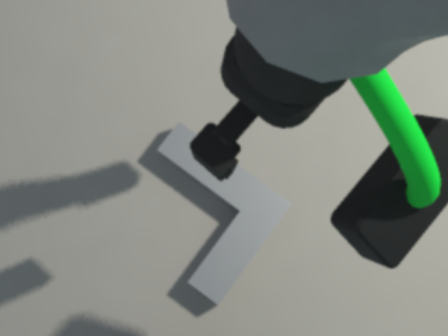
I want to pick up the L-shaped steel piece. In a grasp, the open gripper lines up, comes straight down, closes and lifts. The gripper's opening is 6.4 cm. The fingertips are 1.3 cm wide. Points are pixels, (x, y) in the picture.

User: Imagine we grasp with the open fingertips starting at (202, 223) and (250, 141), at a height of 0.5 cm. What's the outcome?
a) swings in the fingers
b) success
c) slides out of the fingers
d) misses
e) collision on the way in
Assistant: b
